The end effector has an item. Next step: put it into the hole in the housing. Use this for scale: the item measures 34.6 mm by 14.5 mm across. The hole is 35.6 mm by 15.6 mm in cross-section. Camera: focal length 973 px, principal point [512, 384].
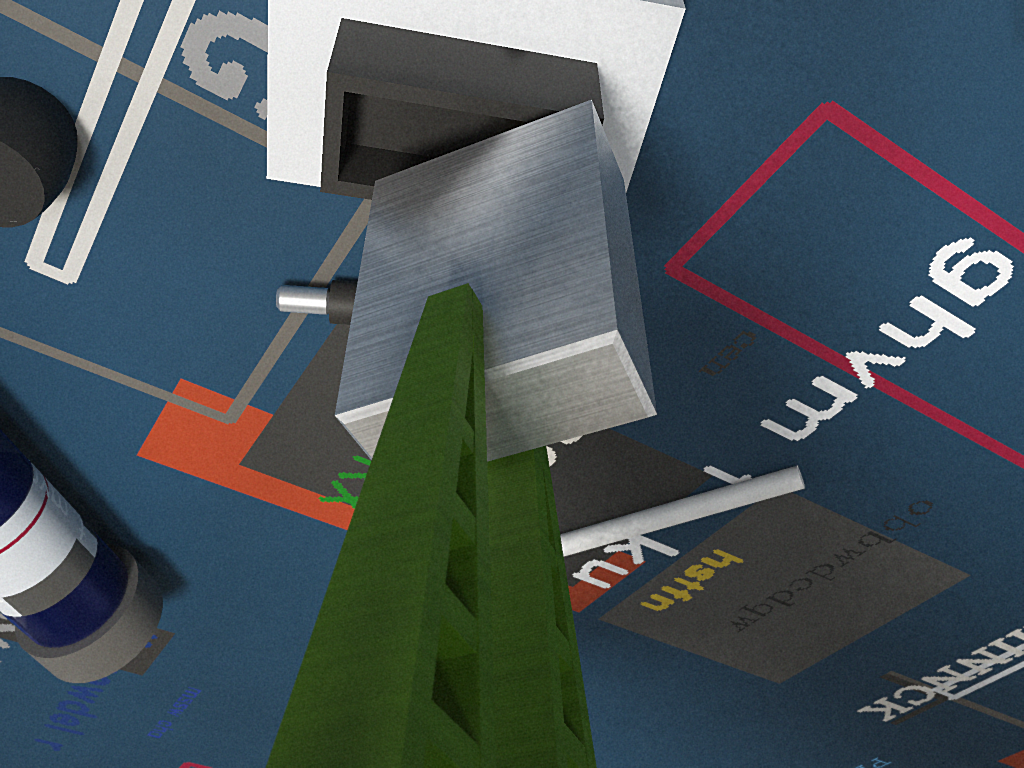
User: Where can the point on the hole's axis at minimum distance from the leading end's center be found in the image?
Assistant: [456, 170]

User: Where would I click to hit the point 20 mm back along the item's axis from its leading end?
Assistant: [498, 259]

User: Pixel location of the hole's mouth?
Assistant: [457, 156]

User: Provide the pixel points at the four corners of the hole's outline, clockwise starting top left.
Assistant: [344, 91], [582, 131], [560, 215], [337, 180]

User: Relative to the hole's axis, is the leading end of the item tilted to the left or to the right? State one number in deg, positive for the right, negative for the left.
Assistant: 0.0

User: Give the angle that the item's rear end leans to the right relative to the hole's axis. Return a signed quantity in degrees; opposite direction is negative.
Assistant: 0.0

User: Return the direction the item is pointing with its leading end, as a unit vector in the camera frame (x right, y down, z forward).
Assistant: [0.00, -0.72, 0.70]

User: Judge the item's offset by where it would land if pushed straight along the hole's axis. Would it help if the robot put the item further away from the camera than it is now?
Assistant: No

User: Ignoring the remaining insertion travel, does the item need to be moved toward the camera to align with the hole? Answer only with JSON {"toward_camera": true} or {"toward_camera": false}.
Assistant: {"toward_camera": true}

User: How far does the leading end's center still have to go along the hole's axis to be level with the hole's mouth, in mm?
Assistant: 3.9 mm

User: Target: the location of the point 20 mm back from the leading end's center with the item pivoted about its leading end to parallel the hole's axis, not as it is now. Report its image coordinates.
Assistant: [498, 259]

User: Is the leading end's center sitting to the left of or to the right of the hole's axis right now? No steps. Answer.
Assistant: Right

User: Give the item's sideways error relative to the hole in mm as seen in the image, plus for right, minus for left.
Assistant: +6.5 mm

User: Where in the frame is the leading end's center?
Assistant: [499, 176]

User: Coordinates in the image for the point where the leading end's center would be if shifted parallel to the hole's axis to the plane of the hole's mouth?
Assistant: [499, 162]

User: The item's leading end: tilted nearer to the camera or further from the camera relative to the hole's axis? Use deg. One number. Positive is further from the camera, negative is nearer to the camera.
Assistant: 0.0

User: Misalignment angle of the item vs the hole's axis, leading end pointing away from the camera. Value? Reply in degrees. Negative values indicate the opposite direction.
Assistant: 0.0

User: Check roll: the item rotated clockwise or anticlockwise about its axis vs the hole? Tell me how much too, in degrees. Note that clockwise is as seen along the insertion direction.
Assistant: Anticlockwise, 33.6 degrees

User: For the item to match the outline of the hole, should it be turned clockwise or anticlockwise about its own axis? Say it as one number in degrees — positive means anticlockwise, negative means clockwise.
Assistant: -33.6

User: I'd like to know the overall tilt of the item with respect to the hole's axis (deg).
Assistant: 0.0 degrees
